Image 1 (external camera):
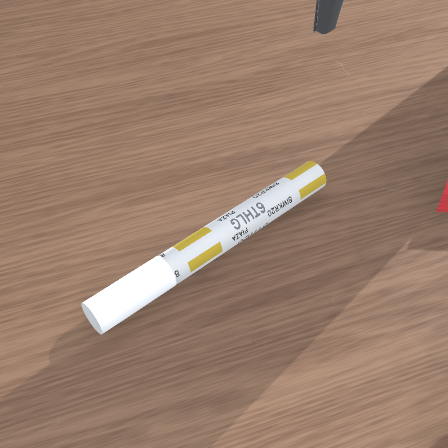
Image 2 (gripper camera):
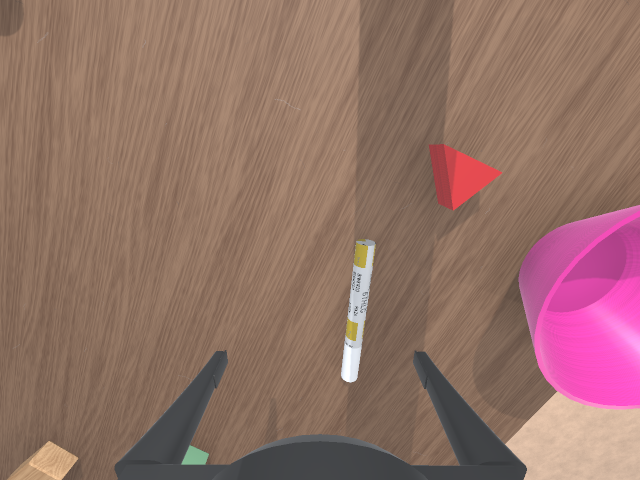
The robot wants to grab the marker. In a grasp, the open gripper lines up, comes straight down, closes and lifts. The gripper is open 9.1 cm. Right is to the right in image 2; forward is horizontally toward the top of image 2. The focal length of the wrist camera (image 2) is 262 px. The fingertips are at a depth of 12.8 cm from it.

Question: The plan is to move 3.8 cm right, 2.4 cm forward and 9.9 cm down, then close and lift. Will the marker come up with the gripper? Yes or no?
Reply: Yes
